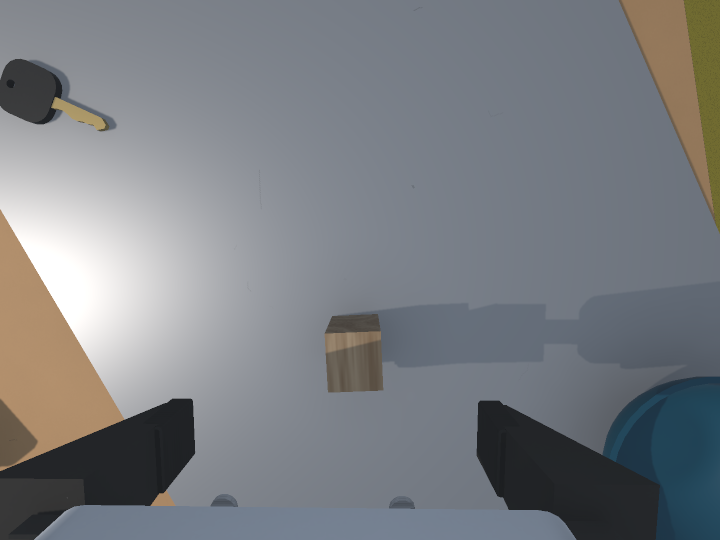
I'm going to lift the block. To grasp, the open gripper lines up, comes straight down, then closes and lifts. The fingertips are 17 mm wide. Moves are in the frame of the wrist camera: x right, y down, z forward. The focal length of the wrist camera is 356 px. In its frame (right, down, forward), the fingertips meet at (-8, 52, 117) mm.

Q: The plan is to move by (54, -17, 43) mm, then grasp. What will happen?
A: A finger hits the block on the way in.

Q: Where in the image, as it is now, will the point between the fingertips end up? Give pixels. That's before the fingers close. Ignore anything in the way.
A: (461, 346)

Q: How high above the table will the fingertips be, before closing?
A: 15 mm

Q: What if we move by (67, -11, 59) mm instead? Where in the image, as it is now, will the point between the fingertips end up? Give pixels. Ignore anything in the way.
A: (479, 352)

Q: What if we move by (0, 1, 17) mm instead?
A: (338, 410)

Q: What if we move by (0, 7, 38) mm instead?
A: (341, 404)

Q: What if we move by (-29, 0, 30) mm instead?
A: (268, 395)

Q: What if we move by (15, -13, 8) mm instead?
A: (378, 381)

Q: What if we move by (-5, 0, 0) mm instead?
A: (319, 427)

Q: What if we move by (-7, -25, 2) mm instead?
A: (315, 350)
